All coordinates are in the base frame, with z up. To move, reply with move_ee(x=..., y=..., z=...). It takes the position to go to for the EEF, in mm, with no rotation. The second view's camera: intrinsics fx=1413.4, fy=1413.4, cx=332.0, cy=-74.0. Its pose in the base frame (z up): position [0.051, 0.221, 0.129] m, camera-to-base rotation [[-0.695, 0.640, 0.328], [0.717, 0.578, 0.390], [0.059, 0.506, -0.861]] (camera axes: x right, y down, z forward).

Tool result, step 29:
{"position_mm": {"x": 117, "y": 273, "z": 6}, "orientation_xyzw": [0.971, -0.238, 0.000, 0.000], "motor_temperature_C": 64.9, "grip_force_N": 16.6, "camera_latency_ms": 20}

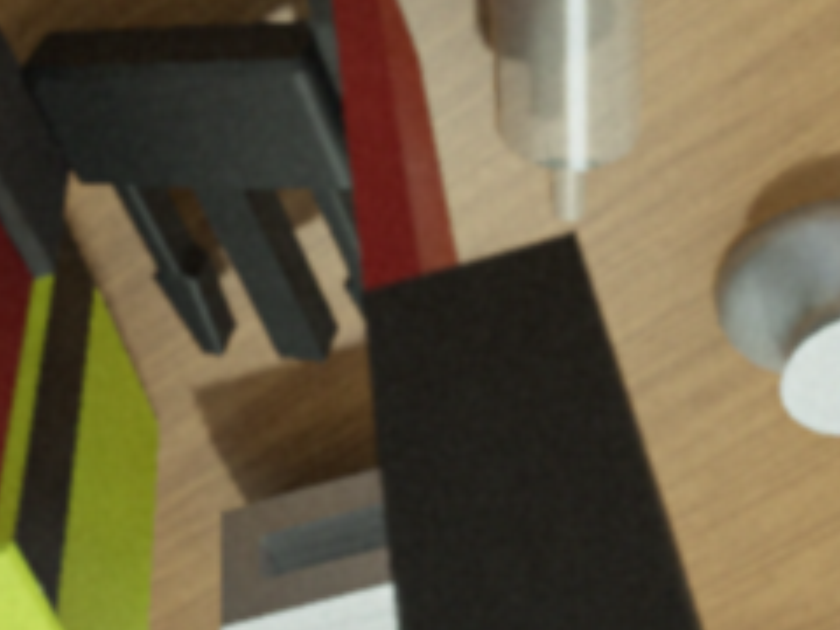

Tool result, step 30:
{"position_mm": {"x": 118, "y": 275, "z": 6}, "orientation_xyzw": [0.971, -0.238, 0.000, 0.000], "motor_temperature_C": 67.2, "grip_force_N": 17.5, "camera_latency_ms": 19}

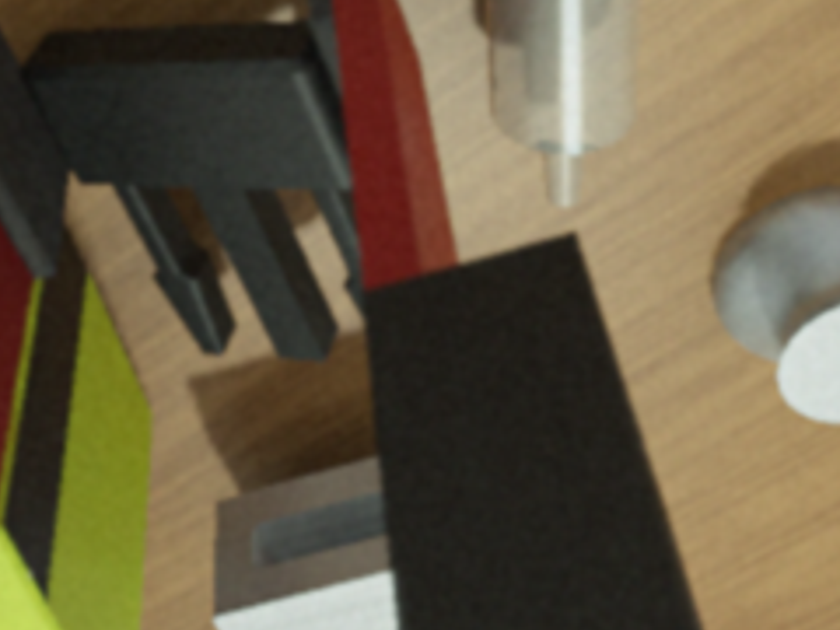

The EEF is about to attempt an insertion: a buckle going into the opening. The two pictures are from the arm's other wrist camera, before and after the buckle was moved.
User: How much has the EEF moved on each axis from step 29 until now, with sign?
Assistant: {"x": 1, "y": 2, "z": 0}

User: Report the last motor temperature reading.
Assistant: 67.2 C

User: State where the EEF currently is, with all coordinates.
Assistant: {"x": 118, "y": 275, "z": 6}
